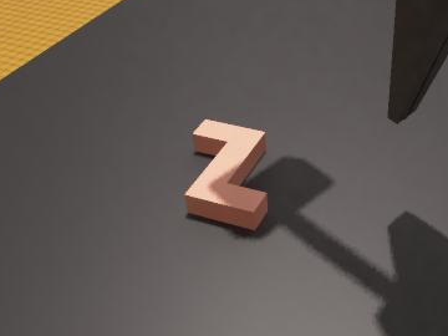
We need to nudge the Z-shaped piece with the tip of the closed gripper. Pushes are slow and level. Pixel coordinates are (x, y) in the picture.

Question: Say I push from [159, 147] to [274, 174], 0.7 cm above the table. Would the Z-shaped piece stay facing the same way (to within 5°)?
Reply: No.
